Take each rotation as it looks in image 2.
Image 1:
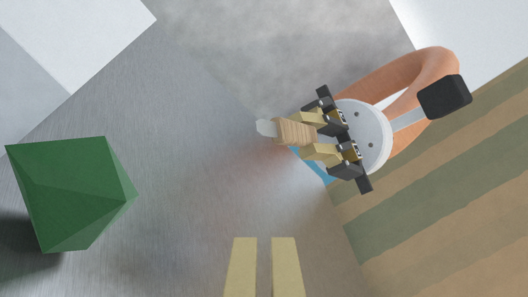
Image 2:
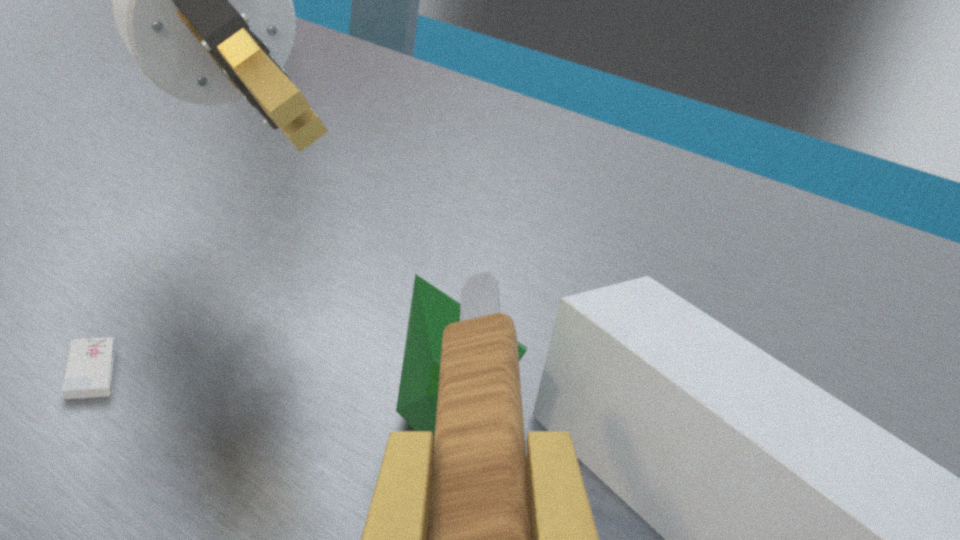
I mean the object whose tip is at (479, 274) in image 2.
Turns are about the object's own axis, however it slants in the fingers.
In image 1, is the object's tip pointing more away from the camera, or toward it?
Toward

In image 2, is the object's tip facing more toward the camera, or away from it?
Away

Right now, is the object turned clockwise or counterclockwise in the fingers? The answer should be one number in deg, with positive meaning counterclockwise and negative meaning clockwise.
15

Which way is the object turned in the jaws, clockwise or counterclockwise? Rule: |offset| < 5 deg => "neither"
Counterclockwise
